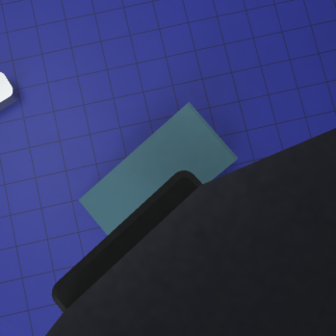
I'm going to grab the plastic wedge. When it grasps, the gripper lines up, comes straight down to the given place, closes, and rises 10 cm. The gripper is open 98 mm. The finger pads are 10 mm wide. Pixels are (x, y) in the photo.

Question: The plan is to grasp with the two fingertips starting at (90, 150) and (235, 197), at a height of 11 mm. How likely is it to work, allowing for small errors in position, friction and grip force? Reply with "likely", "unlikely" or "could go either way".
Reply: could go either way
